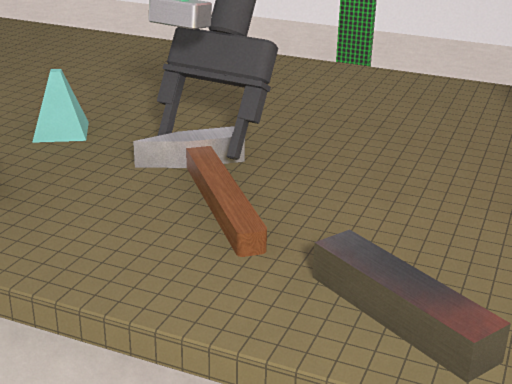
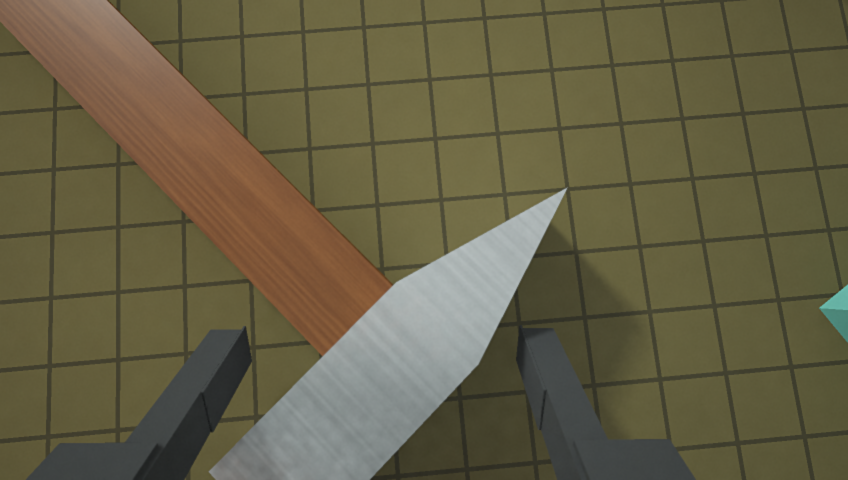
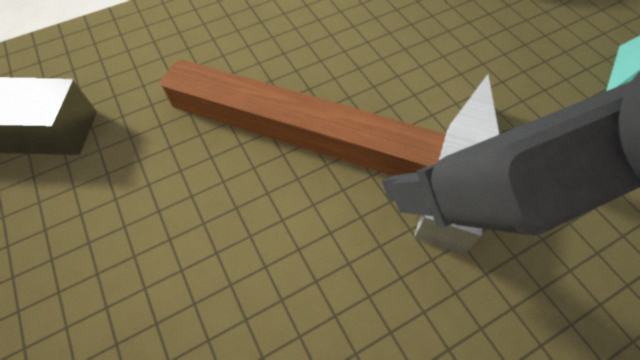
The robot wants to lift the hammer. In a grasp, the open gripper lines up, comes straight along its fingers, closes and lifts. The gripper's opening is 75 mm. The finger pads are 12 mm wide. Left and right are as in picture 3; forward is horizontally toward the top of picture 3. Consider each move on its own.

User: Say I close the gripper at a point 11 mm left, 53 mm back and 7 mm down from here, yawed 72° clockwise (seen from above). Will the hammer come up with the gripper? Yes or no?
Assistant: No

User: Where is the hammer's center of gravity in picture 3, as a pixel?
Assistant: (443, 164)

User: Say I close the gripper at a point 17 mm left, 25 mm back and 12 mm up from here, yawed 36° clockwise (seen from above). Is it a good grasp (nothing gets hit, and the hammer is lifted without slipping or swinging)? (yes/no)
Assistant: no
